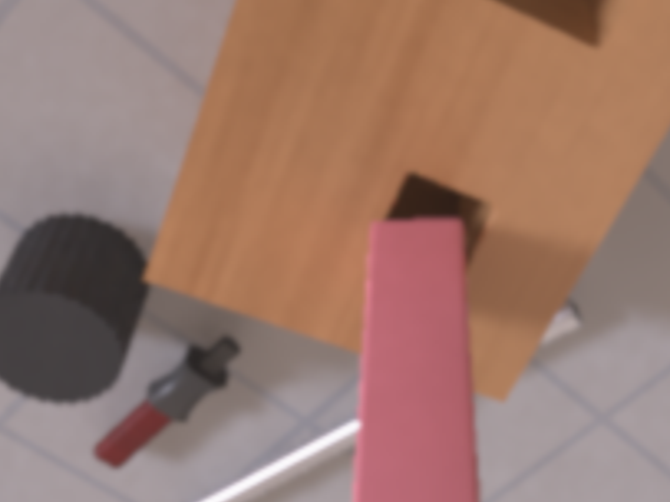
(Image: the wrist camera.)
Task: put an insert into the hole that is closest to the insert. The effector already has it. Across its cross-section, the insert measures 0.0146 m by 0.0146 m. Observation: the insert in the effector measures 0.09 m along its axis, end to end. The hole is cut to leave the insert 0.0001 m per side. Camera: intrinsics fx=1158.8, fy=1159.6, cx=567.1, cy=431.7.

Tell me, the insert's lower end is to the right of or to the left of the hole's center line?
Left

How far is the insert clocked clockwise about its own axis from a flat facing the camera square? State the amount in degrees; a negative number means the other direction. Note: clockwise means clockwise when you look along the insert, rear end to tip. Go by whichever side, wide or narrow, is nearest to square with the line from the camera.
-2

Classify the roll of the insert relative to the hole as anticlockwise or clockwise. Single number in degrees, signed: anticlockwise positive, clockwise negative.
25

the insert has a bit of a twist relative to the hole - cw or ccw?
ccw

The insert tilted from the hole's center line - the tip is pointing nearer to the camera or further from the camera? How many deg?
3 deg further

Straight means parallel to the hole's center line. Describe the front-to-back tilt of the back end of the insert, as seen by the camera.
Leaning toward the camera

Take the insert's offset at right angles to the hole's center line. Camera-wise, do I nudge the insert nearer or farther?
nearer

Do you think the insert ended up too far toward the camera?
No

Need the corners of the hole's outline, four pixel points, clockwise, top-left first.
[409, 172], [496, 207], [458, 279], [374, 247]

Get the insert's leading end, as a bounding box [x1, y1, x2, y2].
[370, 219, 464, 300]

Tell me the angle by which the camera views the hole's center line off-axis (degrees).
31

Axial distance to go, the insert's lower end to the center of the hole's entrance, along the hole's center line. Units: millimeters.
1.2 mm

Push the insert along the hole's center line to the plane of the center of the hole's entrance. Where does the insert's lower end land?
[418, 256]

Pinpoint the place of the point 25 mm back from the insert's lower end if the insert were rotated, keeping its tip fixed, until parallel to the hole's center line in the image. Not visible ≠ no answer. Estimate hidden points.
[415, 353]

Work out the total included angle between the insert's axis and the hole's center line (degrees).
3
